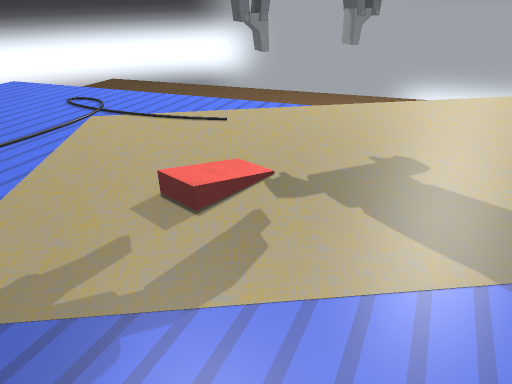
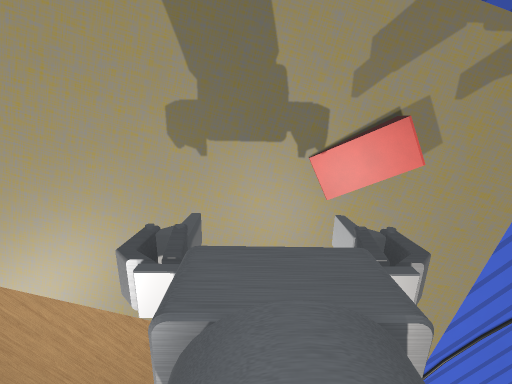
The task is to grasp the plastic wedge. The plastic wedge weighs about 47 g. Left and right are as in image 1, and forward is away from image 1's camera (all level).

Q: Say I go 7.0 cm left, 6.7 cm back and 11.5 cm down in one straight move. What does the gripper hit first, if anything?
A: The plastic wedge
